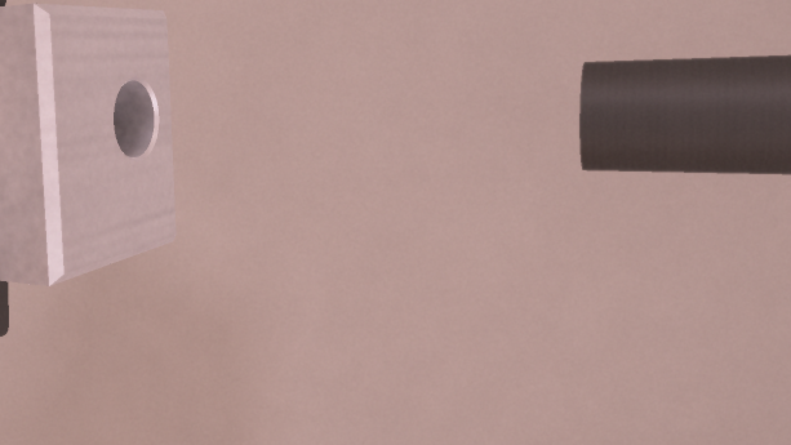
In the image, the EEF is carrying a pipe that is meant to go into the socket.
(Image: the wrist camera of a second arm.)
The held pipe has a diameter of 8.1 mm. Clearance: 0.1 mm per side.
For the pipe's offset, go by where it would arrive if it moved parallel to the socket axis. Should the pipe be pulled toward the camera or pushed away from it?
pushed

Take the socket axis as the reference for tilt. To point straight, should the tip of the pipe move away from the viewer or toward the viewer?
away
